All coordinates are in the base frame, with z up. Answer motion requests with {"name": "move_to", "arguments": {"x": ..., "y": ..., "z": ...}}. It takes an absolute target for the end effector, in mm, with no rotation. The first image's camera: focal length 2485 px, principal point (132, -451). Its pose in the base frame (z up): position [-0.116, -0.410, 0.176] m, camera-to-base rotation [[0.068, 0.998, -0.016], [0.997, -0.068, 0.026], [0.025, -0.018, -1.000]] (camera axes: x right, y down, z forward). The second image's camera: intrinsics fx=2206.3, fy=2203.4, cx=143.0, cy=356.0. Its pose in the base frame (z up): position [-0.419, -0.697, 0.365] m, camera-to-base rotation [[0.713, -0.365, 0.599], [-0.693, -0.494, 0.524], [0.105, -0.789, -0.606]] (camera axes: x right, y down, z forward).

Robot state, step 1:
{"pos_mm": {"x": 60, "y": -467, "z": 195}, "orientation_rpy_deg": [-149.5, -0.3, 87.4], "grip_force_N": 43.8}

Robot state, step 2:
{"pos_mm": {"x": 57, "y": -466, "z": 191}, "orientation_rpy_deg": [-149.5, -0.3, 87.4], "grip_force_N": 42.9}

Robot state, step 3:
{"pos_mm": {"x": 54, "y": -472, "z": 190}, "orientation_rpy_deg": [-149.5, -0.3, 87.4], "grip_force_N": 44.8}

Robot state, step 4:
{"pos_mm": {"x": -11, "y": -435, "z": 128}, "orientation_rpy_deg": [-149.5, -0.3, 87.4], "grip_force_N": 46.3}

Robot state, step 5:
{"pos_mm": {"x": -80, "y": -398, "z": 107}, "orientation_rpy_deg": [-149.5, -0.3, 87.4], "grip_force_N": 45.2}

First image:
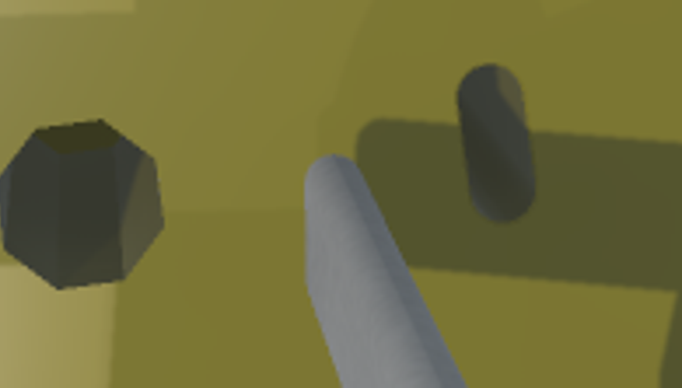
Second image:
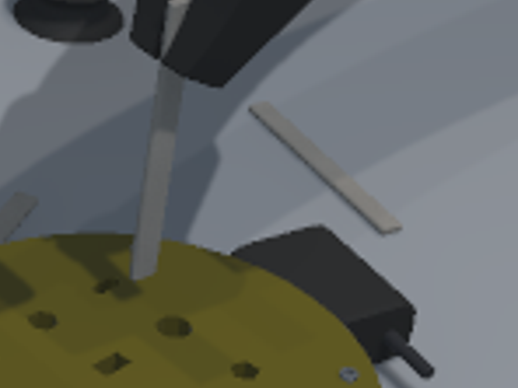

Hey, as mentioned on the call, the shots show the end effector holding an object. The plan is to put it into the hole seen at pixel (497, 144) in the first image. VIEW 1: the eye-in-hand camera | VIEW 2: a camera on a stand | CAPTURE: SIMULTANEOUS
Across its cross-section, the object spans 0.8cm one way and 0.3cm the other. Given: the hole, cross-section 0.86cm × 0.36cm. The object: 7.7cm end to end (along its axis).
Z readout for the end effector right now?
107 mm

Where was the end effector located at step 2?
{"x": 57, "y": -466, "z": 191}

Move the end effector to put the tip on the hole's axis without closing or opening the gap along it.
{"name": "move_to", "arguments": {"x": -82, "y": -388, "z": 107}}
